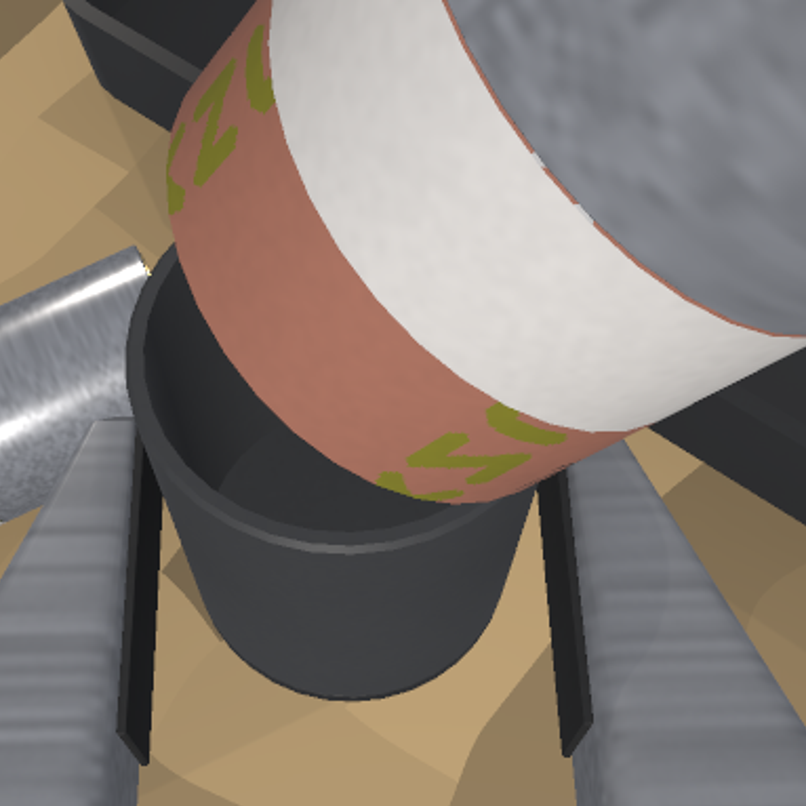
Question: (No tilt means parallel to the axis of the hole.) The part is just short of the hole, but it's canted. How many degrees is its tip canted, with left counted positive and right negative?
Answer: +35°
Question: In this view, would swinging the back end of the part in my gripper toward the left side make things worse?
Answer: No
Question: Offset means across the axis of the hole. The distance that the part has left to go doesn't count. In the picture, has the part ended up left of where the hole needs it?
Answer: No
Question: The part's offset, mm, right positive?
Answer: 2.9 mm
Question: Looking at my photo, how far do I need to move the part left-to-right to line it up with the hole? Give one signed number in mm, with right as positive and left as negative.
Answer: -2.9 mm
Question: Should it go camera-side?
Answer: No.
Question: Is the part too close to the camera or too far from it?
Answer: Too close
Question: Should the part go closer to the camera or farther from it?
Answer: Farther
